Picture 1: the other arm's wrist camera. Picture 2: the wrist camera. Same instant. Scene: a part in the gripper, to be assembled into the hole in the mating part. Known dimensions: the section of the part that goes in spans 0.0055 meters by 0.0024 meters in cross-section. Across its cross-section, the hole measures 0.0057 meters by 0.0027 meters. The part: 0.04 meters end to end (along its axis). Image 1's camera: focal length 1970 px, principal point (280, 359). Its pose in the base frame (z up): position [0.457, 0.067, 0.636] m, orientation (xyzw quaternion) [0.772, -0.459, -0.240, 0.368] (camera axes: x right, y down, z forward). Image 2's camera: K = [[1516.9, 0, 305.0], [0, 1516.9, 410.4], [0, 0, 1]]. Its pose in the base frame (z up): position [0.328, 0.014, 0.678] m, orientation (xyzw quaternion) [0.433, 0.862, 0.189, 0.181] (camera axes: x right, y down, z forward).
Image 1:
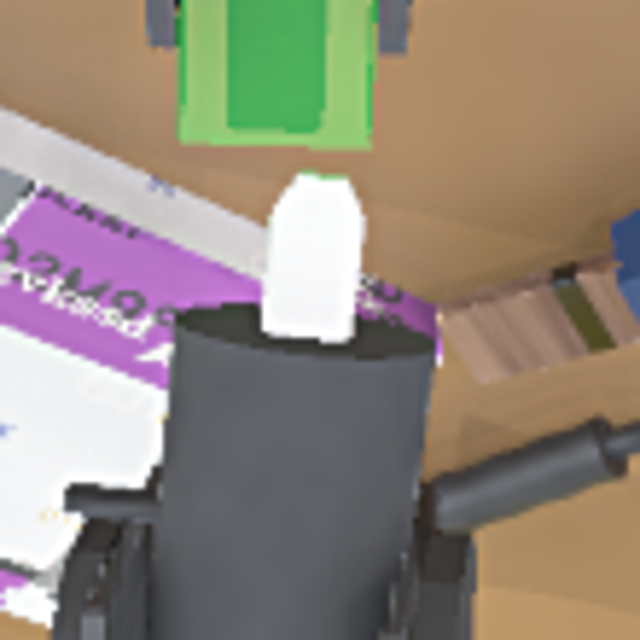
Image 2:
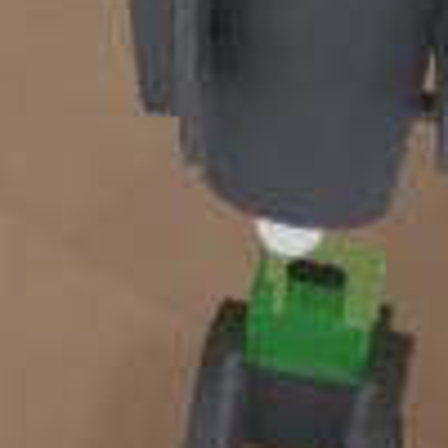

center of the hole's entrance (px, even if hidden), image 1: (274, 125)
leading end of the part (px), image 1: (322, 176)
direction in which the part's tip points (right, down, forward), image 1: [0.10, -0.93, -0.34]
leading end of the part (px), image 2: (286, 247)
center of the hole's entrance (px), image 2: (317, 273)
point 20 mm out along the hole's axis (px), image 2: (331, 118)
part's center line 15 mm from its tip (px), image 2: (303, 142)
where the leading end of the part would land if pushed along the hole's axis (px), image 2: (285, 268)
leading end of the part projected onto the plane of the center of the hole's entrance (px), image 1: (324, 127)
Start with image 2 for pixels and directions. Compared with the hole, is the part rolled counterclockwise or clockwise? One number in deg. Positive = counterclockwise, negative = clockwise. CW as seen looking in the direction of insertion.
2
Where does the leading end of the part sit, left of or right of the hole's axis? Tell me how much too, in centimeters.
0.29 cm left
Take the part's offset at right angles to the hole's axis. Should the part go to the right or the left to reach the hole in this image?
The right
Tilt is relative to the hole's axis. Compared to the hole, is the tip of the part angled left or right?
Left.
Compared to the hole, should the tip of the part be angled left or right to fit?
Right.
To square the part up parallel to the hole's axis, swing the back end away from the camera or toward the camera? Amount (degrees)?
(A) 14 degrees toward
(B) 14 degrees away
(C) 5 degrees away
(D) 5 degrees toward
C
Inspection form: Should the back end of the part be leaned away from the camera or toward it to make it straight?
The back end should be leaned 5° away from the camera.
